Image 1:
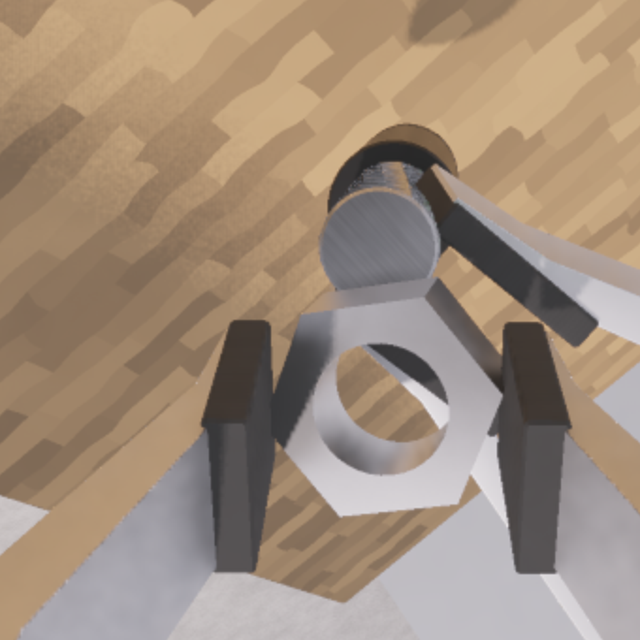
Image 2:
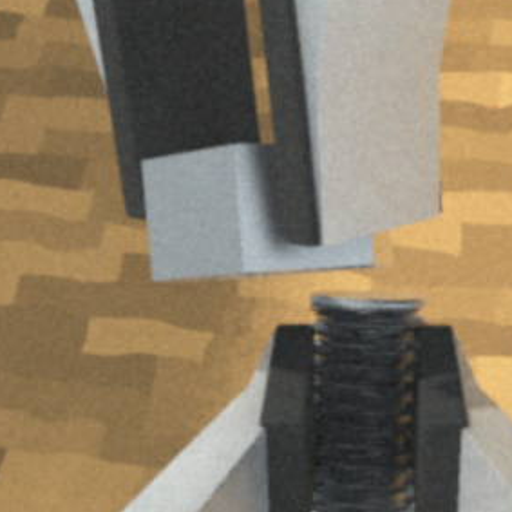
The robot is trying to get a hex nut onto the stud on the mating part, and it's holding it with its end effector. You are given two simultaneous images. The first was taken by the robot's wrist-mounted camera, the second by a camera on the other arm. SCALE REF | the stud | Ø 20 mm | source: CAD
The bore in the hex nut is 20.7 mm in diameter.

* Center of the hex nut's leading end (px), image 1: (398, 381)
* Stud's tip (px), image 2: (368, 294)
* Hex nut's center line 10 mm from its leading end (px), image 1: (388, 397)

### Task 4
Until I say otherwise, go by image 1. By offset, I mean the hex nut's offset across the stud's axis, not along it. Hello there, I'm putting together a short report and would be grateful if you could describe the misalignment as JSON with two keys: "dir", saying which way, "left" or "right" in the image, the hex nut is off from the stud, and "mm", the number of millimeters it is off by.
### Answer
{"dir": "right", "mm": 3.2}

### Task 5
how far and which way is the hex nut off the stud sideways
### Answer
3.2 mm right
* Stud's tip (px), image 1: (378, 248)

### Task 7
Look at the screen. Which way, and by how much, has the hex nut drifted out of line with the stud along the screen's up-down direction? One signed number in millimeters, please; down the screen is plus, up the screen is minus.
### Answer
+20.9 mm

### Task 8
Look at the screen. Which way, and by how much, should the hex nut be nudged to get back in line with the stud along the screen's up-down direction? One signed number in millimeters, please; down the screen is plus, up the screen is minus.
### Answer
-20.9 mm

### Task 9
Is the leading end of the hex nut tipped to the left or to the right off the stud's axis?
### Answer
Right

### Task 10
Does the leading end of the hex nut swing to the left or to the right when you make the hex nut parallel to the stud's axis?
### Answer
Left
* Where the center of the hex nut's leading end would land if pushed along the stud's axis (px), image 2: (276, 300)
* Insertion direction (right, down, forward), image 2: [-0.04, 0.98, 0.21]

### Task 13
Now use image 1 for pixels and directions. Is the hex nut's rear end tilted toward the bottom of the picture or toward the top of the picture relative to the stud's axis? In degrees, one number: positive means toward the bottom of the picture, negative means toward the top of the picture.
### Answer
+2
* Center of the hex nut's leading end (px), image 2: (277, 274)
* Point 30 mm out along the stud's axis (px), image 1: (367, 276)
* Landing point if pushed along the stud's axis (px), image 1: (399, 376)
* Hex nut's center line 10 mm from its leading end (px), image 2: (272, 205)
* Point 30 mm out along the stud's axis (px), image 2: (376, 101)

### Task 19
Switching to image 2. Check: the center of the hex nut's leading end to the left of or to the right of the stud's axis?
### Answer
Left

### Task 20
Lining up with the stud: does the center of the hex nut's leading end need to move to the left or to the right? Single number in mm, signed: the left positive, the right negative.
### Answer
-14.2
